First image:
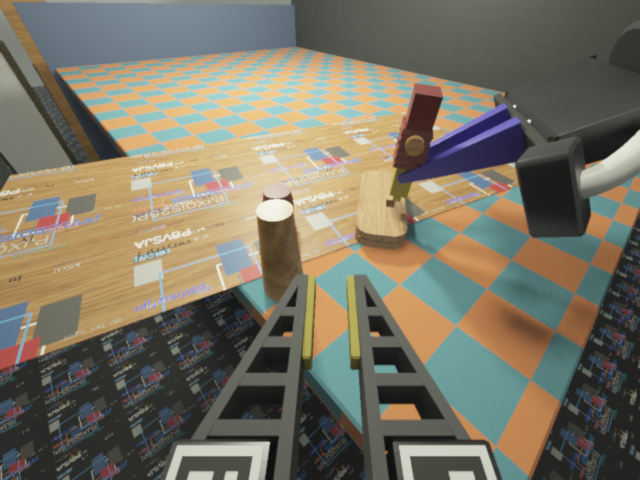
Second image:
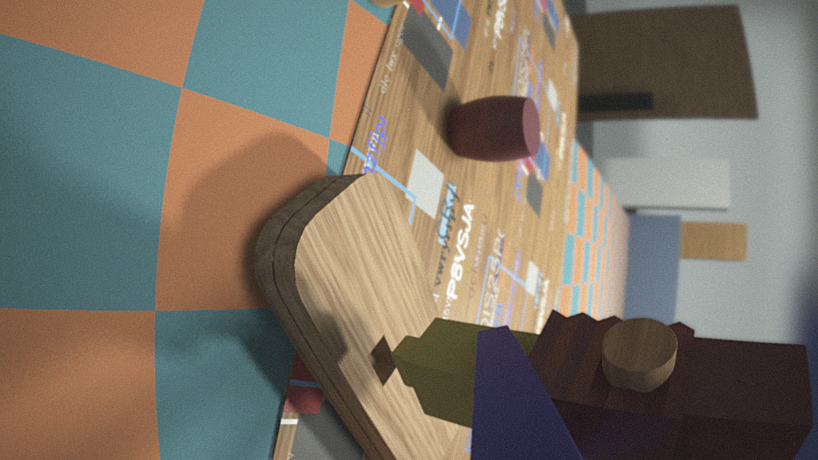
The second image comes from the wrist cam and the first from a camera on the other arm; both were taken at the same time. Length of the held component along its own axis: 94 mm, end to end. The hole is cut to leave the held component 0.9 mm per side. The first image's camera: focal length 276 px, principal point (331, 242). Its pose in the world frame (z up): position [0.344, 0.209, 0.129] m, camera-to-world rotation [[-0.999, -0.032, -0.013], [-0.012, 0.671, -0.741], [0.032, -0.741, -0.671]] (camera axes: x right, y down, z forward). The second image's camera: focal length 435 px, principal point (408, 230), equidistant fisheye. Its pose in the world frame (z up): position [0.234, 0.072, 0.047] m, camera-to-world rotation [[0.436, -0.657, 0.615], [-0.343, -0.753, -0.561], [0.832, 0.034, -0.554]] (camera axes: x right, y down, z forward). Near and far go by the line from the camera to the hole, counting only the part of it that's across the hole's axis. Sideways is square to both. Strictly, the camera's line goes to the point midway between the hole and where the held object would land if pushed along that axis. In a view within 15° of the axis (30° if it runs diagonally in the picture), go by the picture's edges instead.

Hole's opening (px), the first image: (390, 203)
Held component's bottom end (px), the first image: (396, 198)
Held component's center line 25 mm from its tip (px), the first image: (403, 175)
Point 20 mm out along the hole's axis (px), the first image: (394, 186)
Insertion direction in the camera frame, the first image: [-0.03, 0.74, 0.67]
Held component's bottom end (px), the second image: (404, 360)
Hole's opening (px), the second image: (383, 361)
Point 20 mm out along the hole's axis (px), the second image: (442, 375)
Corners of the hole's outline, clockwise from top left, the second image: (383, 334), (398, 365), (383, 387), (367, 356)
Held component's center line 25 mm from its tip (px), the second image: (488, 380)
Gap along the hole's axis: 11.8 mm
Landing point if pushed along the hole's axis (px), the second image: (369, 351)
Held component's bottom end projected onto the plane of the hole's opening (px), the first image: (393, 208)
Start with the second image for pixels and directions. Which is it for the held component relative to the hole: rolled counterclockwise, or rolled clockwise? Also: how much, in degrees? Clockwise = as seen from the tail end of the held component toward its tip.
Clockwise, 3 deg
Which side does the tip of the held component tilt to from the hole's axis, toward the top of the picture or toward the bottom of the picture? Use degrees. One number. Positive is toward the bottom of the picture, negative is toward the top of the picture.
-1
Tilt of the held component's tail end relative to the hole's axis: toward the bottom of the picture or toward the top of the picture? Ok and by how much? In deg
Down, 1 deg
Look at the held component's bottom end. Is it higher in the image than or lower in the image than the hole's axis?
Higher
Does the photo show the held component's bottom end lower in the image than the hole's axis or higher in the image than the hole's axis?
Higher
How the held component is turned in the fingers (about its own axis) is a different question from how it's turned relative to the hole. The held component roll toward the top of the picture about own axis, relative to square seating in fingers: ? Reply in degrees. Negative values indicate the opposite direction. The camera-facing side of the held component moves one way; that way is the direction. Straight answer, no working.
0
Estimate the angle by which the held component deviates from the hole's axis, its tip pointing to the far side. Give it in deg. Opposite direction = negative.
3
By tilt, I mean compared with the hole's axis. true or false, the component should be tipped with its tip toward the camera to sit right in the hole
true
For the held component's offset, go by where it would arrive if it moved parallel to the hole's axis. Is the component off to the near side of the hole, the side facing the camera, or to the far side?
near
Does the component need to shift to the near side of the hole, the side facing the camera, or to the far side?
far
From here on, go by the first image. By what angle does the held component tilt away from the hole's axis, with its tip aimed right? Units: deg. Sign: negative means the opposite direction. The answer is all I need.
-3
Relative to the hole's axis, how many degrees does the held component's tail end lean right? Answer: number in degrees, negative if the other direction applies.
3
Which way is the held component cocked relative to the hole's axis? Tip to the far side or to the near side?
Far side
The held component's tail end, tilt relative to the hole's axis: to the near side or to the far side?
Near side
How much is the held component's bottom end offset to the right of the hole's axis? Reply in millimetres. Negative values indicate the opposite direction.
3.9
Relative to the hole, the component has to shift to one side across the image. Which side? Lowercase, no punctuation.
left
